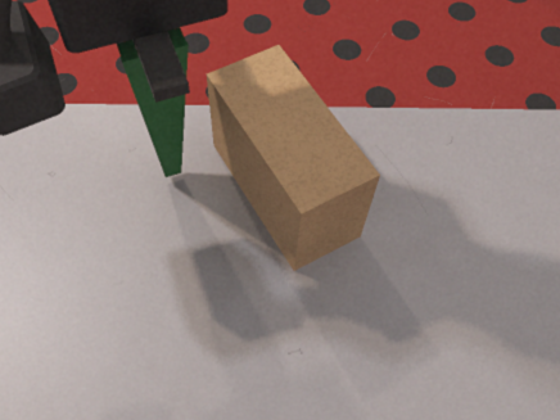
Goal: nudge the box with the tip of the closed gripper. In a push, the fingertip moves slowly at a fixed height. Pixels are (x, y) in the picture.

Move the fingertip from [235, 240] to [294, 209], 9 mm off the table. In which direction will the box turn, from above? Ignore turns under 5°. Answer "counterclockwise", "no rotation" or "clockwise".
counterclockwise
